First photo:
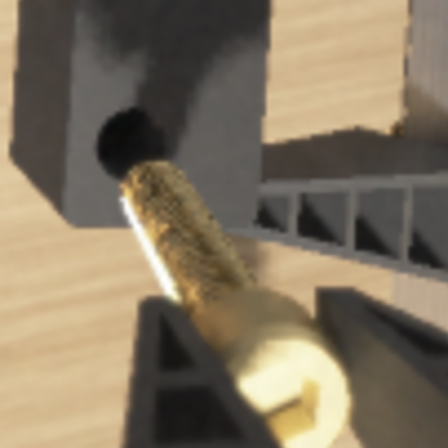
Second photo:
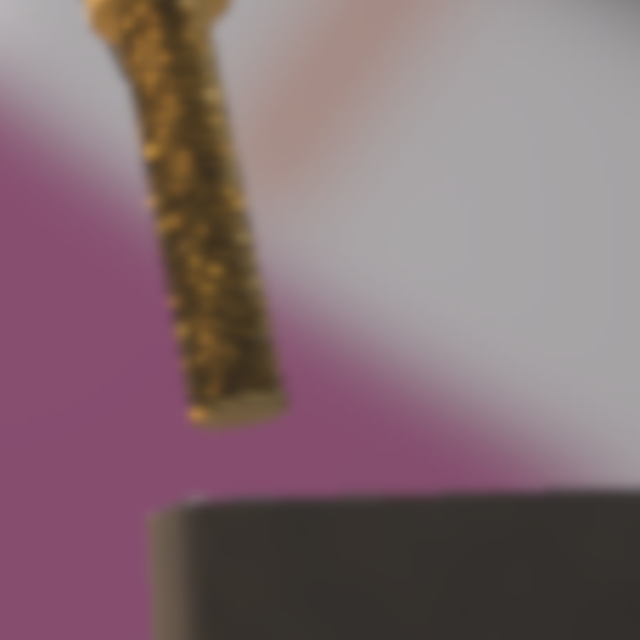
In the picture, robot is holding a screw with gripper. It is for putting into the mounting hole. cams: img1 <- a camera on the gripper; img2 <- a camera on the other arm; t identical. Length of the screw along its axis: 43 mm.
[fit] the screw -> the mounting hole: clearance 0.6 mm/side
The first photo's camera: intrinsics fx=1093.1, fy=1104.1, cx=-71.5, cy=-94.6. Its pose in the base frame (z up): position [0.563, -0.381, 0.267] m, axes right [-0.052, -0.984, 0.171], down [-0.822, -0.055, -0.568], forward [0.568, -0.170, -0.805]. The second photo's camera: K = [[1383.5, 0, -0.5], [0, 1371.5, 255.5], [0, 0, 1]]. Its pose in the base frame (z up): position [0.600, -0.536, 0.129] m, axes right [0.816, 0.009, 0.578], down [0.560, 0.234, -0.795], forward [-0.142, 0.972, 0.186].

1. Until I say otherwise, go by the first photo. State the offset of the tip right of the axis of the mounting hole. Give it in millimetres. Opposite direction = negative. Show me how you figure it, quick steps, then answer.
Tip at (154, 190), mounting hole at (131, 145)
Gap along the axis ≈ 7.0 mm
Pushed straight in, it lands at (133, 173)
Its miss has a component of 2.1 px right
Scale that way ≈ 7.73 px/mm
Offset = 2.1 / 7.73 = 0.3 mm
=> 0.3

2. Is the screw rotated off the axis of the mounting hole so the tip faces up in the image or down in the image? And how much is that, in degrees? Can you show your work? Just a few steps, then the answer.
Tip at (154, 190)
30 mm back along its center line: (229, 320)
If it were straight, that would be at (277, 288)
The difference has a component of 30.6 px down in the image
At about 11.02 px/mm, that's 30.6 / 11.02 = 2.8 mm
Its back end leans asin(2.8 / 30) = 5° that way, so its tip points up in the image
=> Up, 5°

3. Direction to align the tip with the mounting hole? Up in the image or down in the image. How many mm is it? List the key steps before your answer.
Tip at (154, 190), mounting hole at (131, 145)
Gap along the axis ≈ 7.0 mm
Pushed straight in, it lands at (133, 173)
Its miss has a component of 28.6 px down in the image
Scale that way ≈ 8.09 px/mm
Offset = 28.6 / 8.09 = 3.5 mm
=> Up, 3.5 mm

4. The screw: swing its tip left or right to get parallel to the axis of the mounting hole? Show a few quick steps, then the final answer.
Tip at (154, 190)
30 mm back along its center line: (229, 320)
If it were straight, that would be at (277, 288)
The difference has a component of 44.8 px left
At about 10.39 px/mm, that's 44.8 / 10.39 = 4.3 mm
Its back end leans asin(4.3 / 30) = 8° that way, so its tip points right
=> Left
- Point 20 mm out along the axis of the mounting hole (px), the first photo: (197, 193)
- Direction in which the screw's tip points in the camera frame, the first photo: [-0.02, -0.13, 0.99]
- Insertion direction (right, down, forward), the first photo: [-0.17, -0.04, 0.99]
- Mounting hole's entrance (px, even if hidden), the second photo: (292, 508)
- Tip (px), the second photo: (241, 416)
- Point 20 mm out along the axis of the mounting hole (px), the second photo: (273, 252)
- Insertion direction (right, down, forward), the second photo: [0.03, 0.97, -0.23]
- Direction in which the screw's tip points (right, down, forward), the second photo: [0.13, 0.92, -0.36]
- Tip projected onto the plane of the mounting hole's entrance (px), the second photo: (247, 509)
